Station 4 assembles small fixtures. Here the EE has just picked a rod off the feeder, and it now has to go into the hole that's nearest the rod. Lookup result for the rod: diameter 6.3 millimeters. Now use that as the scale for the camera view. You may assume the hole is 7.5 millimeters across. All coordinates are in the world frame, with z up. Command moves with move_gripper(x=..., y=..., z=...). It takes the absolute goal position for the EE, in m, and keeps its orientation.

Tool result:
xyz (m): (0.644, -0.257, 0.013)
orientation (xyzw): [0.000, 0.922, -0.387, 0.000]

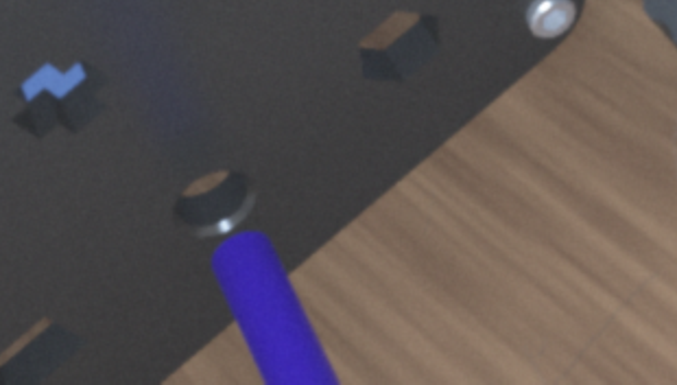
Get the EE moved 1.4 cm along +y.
move_gripper(x=0.644, y=-0.243, z=0.013)
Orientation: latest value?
[0.000, 0.922, -0.387, 0.000]
